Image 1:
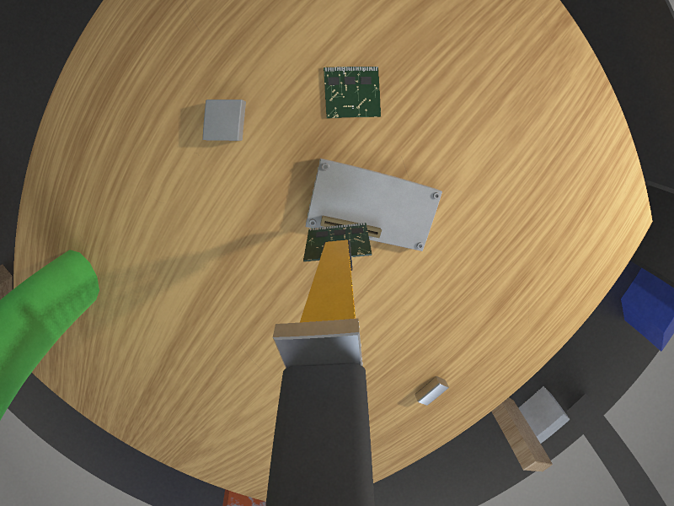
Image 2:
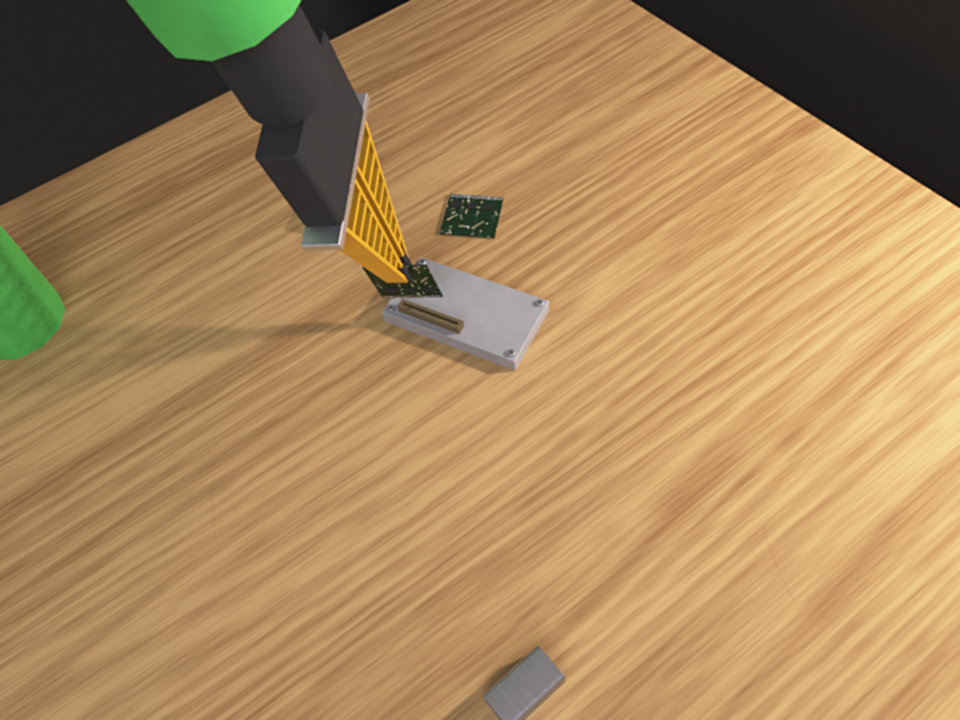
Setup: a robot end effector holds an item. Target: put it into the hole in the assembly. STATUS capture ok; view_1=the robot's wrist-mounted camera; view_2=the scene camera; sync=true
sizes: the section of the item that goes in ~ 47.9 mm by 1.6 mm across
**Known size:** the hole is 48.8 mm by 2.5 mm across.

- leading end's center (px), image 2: [412, 297]
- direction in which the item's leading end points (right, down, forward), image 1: [0.00, -0.54, 0.84]
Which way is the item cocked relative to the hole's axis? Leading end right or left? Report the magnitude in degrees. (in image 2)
9° right
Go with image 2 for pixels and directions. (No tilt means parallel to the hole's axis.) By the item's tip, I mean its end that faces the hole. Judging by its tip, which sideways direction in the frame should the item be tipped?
Left
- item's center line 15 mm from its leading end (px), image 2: [407, 287]
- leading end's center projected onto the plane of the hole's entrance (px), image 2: [415, 305]
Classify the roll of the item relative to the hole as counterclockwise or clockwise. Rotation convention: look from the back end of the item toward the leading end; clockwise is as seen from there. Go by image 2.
counterclockwise
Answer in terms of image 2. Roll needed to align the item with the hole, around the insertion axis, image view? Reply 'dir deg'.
cw 21
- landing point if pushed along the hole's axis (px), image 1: [336, 222]
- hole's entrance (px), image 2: [429, 313]
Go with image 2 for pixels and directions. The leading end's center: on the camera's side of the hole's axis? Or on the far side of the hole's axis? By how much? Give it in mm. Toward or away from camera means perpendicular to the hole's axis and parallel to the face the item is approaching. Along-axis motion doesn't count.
11 mm to the far side
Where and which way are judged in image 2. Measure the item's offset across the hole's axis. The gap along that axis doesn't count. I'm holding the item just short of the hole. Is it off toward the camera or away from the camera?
It's off away from the camera.
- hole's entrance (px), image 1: [351, 228]
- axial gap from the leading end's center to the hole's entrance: 11 mm
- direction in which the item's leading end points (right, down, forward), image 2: [0.20, 0.40, 0.90]
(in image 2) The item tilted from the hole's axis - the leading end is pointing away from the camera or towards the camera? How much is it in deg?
7° away
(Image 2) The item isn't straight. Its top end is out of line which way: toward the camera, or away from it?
toward
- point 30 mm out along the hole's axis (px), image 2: [424, 289]
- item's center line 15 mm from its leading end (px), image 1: [337, 235]
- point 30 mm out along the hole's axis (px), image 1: [356, 239]
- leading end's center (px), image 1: [337, 226]
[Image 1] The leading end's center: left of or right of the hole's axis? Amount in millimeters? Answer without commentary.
11 mm left
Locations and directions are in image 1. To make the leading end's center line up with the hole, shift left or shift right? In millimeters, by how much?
11 mm right
